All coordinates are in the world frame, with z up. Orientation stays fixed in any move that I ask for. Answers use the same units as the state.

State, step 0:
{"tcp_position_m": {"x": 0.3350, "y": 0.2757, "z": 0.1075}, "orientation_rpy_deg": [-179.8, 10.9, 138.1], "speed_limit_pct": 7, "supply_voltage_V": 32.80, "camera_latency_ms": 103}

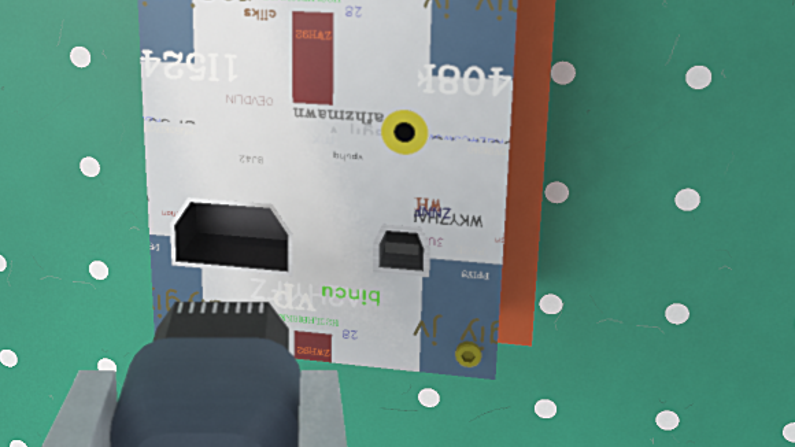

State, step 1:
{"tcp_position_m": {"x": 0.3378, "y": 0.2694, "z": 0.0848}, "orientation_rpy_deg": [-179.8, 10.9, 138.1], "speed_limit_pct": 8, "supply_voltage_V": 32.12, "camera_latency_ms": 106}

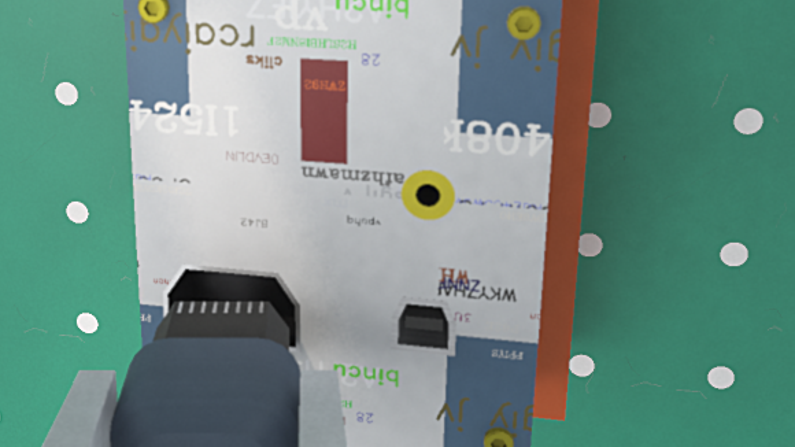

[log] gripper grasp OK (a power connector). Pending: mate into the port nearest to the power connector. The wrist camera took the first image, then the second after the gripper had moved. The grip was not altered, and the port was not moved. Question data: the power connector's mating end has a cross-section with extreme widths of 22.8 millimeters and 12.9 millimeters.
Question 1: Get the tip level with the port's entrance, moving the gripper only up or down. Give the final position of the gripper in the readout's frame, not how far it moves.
{"x": 0.3378, "y": 0.2694, "z": 0.0794}

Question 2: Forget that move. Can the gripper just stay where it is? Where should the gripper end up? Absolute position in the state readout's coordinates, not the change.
{"x": 0.3378, "y": 0.2694, "z": 0.0848}

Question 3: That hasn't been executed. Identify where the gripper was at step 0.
{"x": 0.3350, "y": 0.2757, "z": 0.1075}
